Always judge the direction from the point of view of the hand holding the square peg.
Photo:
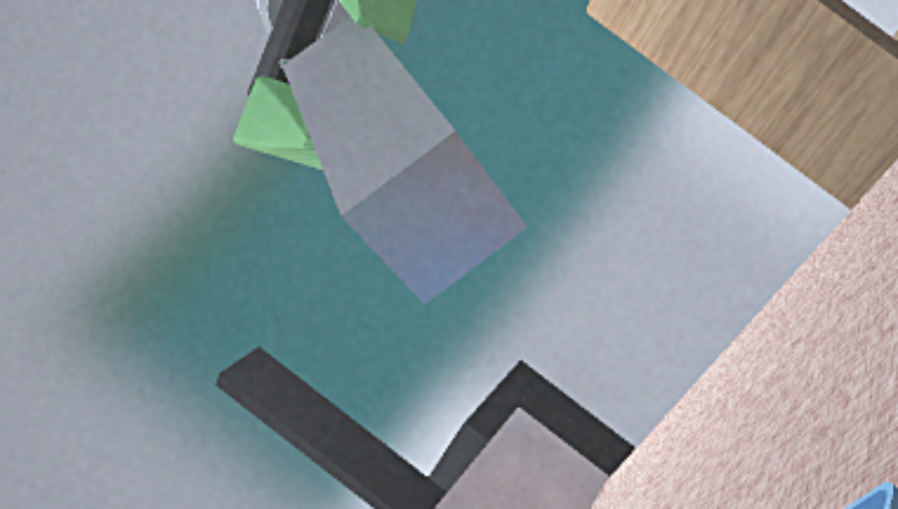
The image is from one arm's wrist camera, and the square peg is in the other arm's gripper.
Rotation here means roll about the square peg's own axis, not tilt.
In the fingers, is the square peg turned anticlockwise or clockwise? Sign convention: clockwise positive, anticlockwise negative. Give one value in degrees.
-31
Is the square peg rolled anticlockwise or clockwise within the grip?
anticlockwise
